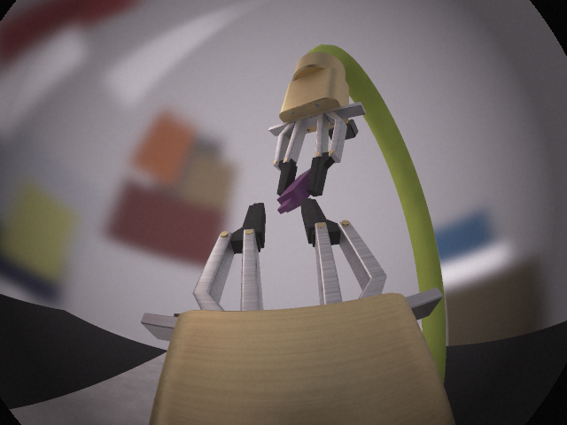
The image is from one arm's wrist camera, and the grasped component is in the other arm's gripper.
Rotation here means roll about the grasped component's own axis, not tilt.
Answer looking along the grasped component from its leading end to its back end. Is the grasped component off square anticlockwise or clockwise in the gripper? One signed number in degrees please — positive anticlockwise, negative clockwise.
20.8

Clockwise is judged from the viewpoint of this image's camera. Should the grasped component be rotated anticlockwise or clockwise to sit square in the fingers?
clockwise
